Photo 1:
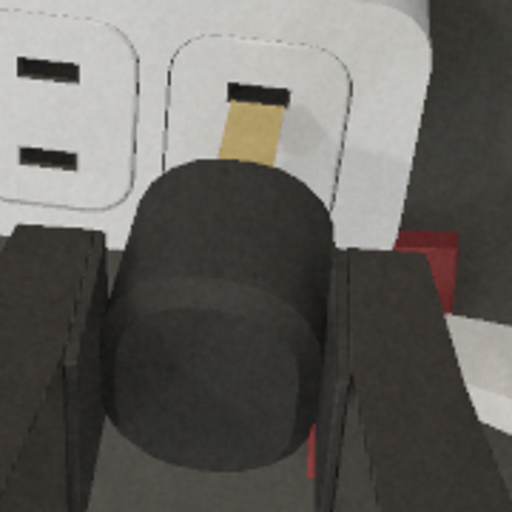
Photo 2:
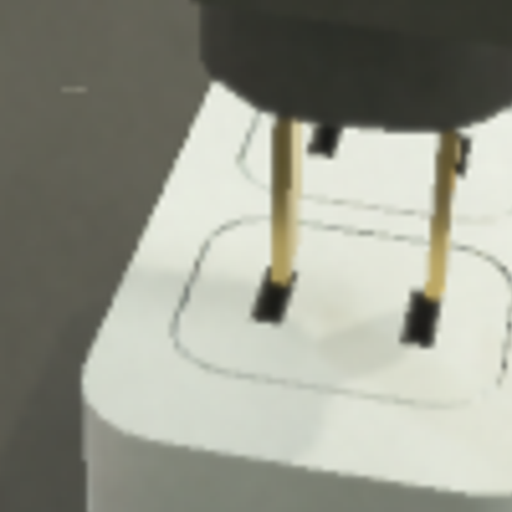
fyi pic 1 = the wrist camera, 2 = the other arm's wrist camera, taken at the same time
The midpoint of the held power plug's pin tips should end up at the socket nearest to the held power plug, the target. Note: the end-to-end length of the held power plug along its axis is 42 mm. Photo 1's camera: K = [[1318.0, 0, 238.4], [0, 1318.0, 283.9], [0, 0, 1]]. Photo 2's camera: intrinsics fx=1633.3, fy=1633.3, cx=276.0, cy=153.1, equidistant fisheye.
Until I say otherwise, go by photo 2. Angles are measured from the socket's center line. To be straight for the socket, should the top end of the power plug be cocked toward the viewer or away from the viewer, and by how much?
Toward the viewer, 2°
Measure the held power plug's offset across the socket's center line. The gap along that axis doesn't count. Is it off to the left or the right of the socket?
right
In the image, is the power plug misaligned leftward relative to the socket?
No
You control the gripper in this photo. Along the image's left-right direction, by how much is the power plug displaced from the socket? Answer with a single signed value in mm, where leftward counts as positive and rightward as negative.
-0.8 mm
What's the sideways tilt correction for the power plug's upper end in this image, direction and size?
Right, 2°
